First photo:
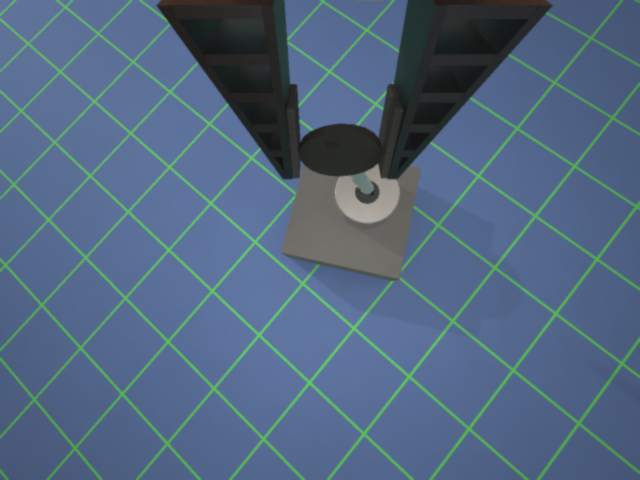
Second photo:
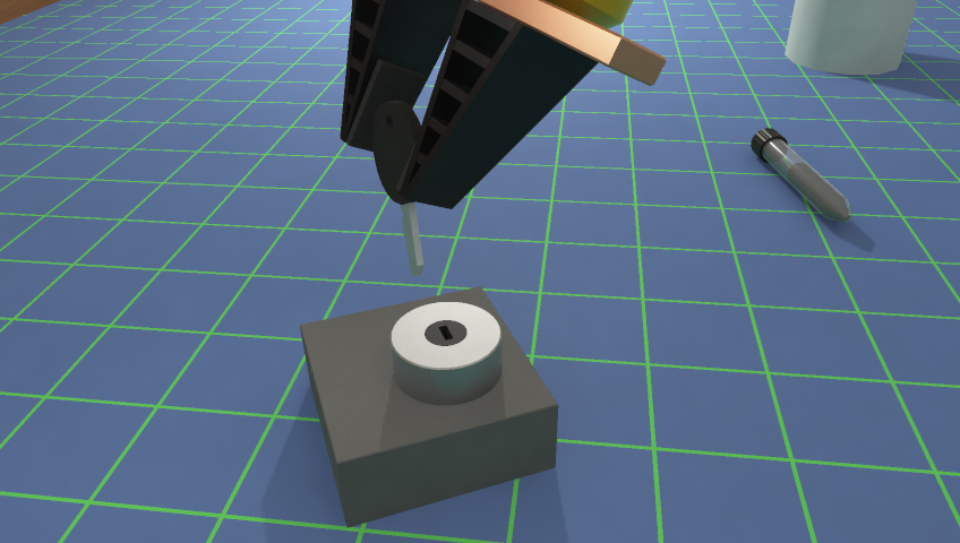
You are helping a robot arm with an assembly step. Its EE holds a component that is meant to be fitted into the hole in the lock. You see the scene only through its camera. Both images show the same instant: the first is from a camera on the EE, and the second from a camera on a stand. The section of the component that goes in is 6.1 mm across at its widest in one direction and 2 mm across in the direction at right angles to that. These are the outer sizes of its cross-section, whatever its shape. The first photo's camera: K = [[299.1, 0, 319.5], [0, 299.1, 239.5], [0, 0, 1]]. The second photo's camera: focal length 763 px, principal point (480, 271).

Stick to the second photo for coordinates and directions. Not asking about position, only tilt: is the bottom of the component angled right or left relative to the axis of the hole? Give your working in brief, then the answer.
Bottom at (416, 275)
30 mm back along its center line: (400, 162)
If it were straight, that would be at (409, 172)
The difference has a component of 9.0 px left
At about 3.99 px/mm, that's 9.0 / 3.99 = 2.3 mm
Its top leans asin(2.3 / 30) = 4° that way, so its bottom points right
Final answer: right
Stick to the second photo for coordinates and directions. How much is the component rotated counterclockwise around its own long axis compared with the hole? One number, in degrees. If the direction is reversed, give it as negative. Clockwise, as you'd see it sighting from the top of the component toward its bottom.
13
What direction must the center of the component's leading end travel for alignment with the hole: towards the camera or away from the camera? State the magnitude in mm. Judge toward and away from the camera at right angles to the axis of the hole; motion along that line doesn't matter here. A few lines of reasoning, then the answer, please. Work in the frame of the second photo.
The second photo: bottom at (416, 275), hole at (445, 332)
The first photo: bottom at (368, 191), hole at (367, 191)
Let g be the gap along the axis, d the offset away from the second photo's camera, and s the offset to the right in the second photo
s ≈ -6.9 mm
In the second photo it looks 15.7 mm out along the axis: 0.8 g + 0.6 d + 0.01 s = 15.7
In the first photo it looks 0.3 mm across the axis (right is positive): -0.97 d + 0.23 s = 0.3
Solving: g = 21.2 mm, d = -1.9 mm
Final answer: away, 1.9 mm
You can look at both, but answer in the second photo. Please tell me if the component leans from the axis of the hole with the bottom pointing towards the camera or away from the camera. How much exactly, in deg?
towards, 21°
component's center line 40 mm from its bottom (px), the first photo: (331, 140)
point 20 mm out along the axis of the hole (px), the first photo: (370, 176)
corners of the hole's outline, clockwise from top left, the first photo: (361, 188), (374, 190), (373, 195), (360, 193)
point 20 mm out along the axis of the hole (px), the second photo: (442, 273)
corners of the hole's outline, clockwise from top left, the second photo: (438, 327), (446, 325), (453, 338), (445, 340)
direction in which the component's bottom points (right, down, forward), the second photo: [0.12, 0.97, 0.21]
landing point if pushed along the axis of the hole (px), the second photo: (421, 338)
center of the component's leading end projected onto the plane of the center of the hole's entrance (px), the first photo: (364, 205)
